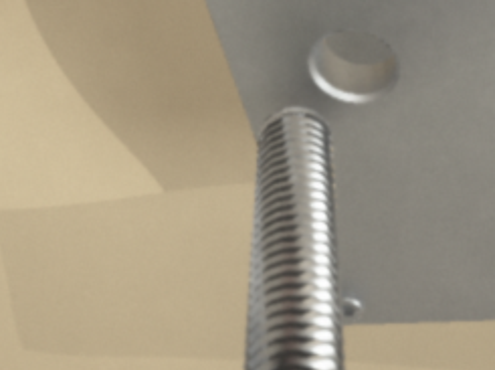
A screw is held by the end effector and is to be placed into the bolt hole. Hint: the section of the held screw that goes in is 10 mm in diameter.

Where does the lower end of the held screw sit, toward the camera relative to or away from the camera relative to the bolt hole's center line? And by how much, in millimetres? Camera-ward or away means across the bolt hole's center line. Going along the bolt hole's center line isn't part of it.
away, 11 mm
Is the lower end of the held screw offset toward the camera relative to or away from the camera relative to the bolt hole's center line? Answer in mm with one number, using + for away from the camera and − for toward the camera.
+11
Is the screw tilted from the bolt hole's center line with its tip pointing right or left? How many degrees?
left, 8°
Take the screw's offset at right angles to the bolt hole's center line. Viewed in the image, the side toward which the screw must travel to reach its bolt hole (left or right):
Right
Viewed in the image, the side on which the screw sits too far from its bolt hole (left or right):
Left
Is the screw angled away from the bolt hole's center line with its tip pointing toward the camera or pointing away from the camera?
away
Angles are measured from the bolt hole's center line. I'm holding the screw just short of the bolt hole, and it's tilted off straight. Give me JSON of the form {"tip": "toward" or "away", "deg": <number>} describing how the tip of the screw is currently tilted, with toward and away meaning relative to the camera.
{"tip": "away", "deg": 13}
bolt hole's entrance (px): [354, 66]
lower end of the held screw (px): [295, 137]
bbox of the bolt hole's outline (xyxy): [313, 33, 395, 98]
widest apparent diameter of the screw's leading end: 73 px
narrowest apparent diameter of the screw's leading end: 63 px
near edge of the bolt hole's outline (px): [362, 35]
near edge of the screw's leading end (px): [301, 106]
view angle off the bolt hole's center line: 41°
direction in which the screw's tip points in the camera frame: [-0.04, -0.36, 0.93]
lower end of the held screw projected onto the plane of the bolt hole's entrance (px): [301, 115]
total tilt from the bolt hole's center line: 16°
